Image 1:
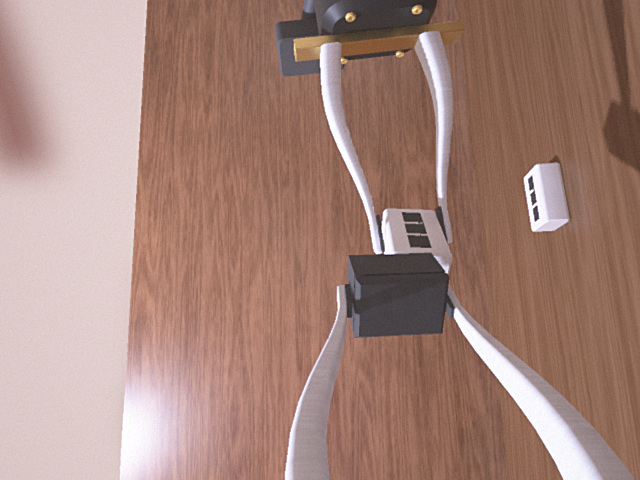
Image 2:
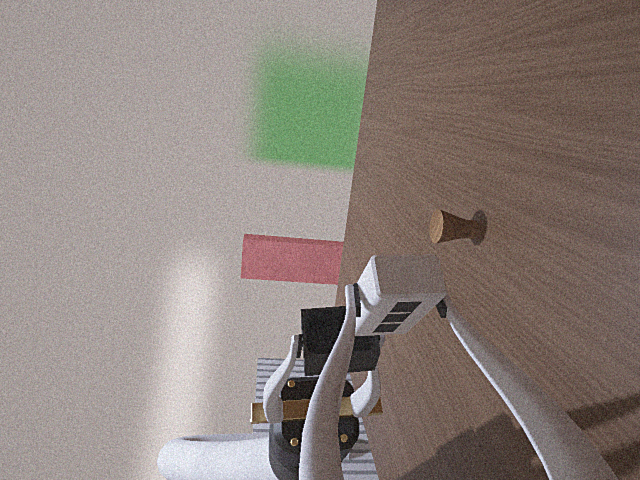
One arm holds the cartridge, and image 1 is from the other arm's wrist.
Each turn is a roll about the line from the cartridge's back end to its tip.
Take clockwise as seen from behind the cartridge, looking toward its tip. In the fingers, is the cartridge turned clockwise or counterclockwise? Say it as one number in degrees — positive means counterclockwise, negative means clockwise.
6.4
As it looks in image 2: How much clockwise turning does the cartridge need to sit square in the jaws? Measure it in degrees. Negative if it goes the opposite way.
6.4
